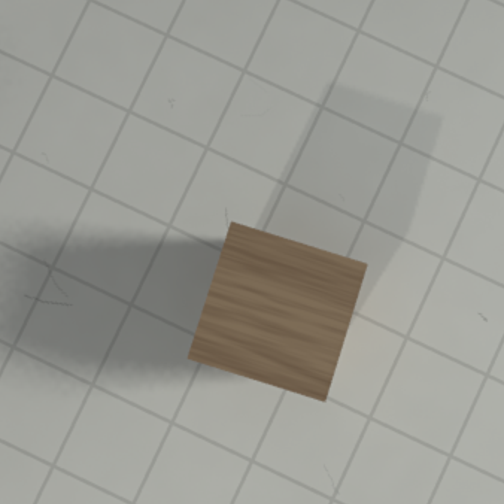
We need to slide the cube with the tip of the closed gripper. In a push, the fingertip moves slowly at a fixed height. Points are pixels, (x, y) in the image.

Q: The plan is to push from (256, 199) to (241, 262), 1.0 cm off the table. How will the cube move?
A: It slides, and turns counterclockwise by about 25° (seen from above).
